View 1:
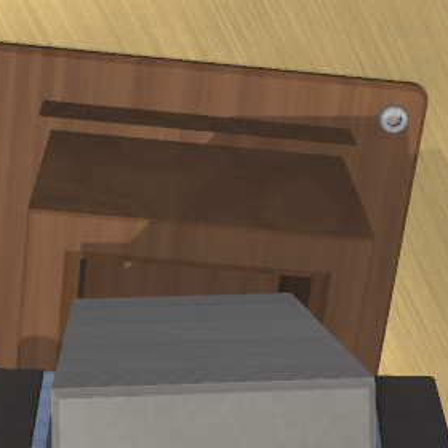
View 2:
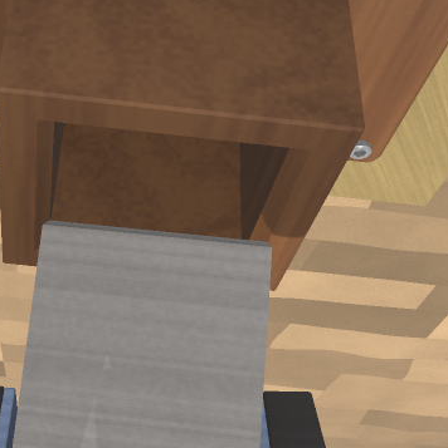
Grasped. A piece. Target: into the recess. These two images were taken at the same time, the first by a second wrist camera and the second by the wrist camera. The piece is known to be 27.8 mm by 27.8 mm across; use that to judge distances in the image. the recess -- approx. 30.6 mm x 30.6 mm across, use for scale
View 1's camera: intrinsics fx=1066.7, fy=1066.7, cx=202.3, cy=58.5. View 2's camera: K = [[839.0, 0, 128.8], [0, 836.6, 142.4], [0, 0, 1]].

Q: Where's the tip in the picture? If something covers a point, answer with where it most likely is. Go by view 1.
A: (183, 404)
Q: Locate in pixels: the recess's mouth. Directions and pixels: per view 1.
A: (185, 377)
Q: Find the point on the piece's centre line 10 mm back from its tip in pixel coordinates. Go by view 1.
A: (189, 427)
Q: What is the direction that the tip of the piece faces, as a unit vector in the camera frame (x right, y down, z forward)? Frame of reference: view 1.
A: [-0.08, 0.06, 1.00]
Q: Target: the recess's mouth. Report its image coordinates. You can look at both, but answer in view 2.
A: (157, 207)
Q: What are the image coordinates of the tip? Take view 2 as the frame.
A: (157, 247)
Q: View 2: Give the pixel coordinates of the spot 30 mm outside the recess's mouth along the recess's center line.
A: (147, 419)
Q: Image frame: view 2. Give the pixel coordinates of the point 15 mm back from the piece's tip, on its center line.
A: (146, 359)
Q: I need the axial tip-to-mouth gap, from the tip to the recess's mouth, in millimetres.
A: 6
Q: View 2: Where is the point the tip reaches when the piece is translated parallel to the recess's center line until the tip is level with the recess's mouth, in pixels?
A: (159, 207)
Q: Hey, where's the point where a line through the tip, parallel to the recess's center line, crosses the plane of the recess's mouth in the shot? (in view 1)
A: (183, 375)
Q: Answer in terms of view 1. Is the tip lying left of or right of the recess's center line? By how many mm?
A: 0 mm
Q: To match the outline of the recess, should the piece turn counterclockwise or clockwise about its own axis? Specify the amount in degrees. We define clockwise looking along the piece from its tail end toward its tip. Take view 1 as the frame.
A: 6° clockwise
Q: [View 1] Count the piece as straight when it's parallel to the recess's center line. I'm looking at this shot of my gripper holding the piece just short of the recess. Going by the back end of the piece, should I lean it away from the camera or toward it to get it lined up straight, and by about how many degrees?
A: Away from the camera, 20°
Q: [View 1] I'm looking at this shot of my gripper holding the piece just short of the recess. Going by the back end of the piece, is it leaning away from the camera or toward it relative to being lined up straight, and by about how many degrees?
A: Toward the camera, 20°
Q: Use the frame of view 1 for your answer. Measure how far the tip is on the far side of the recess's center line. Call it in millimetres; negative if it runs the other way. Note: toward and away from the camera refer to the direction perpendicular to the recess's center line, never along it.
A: 0
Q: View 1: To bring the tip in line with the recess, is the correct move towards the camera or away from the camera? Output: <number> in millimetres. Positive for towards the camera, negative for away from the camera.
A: 0
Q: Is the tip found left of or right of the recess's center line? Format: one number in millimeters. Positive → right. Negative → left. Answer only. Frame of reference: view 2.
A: 0
